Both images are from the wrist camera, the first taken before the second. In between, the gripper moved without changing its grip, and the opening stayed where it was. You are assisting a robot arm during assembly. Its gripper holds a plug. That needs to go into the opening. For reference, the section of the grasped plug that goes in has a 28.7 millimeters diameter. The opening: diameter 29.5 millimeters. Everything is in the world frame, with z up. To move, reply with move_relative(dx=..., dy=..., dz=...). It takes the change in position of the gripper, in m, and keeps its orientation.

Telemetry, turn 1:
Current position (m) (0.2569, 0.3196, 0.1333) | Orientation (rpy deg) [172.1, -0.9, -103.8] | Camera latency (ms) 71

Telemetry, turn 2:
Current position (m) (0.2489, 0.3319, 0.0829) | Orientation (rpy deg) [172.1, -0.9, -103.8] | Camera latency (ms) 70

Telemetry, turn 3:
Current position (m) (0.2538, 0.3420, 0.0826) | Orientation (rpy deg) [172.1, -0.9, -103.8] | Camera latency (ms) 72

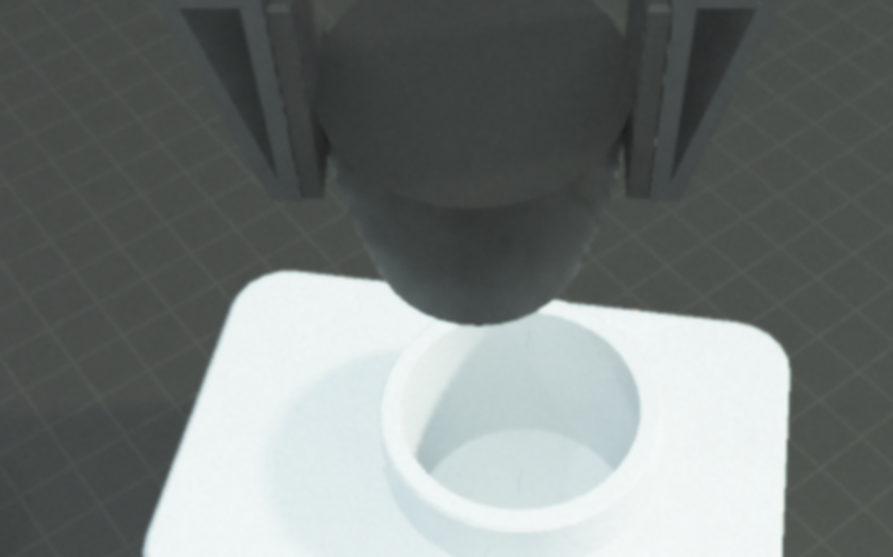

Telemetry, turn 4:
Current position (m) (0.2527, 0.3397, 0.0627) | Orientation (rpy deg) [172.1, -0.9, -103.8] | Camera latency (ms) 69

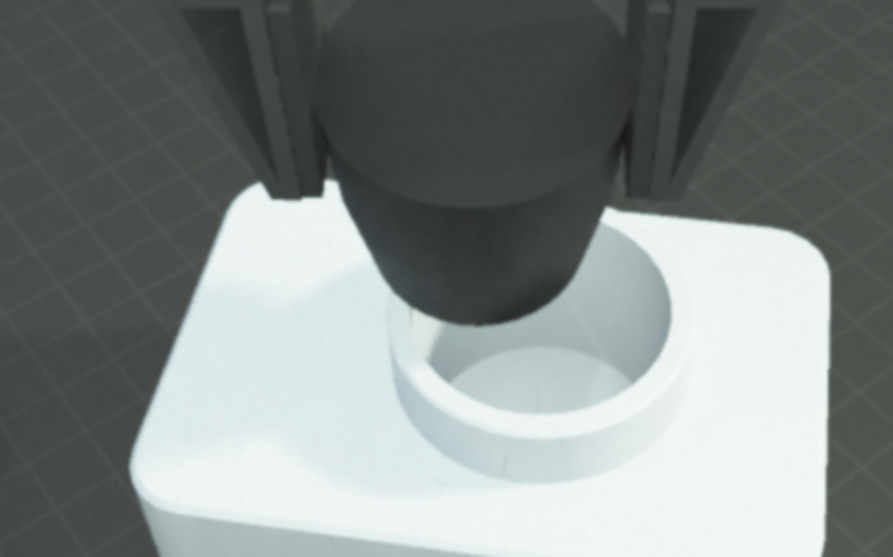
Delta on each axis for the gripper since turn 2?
(0.0038, 0.0078, -0.0202)
